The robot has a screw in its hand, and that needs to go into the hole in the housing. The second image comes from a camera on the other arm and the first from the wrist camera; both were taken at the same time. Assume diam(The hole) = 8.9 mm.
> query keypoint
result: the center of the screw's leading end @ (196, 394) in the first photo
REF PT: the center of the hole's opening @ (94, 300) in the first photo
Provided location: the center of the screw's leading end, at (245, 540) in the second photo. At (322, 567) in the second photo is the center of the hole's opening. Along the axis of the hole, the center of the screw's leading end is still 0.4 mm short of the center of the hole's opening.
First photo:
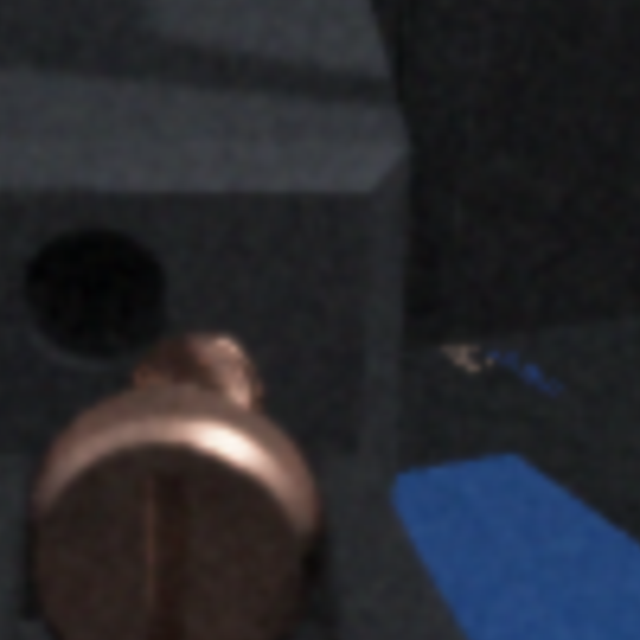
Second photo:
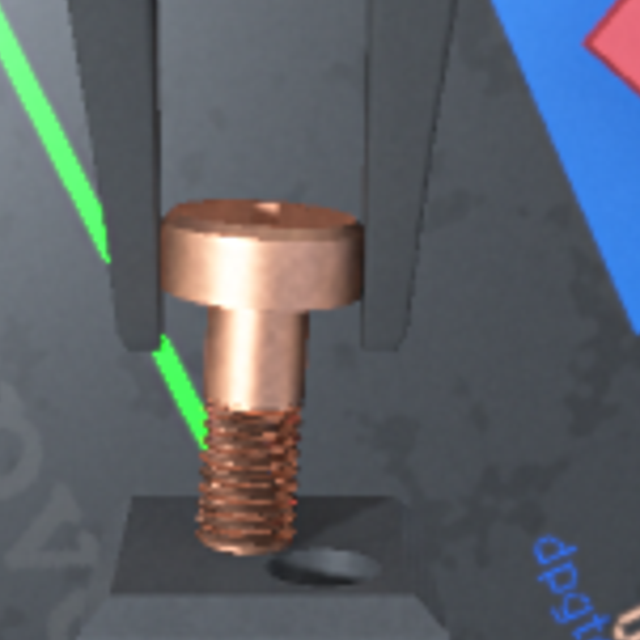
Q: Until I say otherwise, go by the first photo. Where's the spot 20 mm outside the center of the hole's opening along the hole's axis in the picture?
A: (83, 421)
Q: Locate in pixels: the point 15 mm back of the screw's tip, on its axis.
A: (180, 488)
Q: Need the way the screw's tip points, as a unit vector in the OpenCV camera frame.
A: [0.07, -0.38, 0.92]
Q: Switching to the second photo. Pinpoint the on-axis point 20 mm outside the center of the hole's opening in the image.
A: (325, 305)
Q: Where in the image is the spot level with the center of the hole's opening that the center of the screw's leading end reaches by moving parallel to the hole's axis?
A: (245, 544)
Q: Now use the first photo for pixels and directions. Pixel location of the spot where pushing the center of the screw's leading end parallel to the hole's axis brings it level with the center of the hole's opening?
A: (196, 392)
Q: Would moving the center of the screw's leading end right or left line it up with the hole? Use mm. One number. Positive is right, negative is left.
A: -6
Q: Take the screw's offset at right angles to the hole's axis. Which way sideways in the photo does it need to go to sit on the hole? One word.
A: left
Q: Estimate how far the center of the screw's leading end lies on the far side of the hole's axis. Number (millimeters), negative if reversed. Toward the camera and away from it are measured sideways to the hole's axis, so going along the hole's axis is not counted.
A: 5
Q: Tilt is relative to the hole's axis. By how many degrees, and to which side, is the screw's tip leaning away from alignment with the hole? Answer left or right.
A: 3 degrees, right
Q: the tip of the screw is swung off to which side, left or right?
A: right
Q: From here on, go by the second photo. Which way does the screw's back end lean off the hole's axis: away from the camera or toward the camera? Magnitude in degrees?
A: 0°
